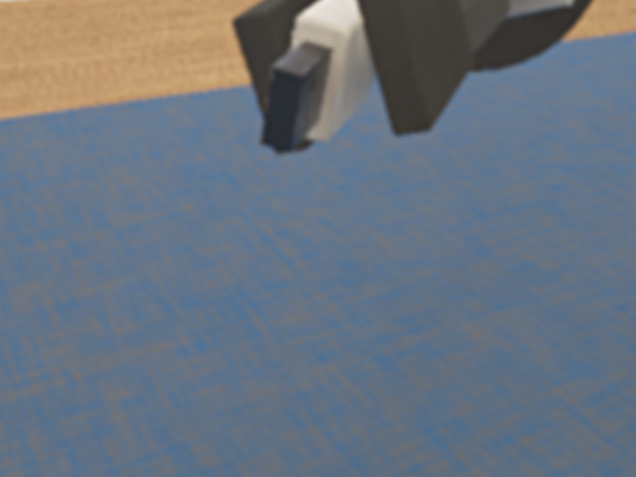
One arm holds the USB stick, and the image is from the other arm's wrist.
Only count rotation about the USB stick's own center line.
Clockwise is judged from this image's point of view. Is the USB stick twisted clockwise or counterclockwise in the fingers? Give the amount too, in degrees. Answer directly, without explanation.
28° clockwise
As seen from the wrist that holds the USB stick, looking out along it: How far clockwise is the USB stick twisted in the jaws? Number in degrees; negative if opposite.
-28
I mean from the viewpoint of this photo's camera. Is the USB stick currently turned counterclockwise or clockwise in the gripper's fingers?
clockwise
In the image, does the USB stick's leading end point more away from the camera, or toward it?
toward
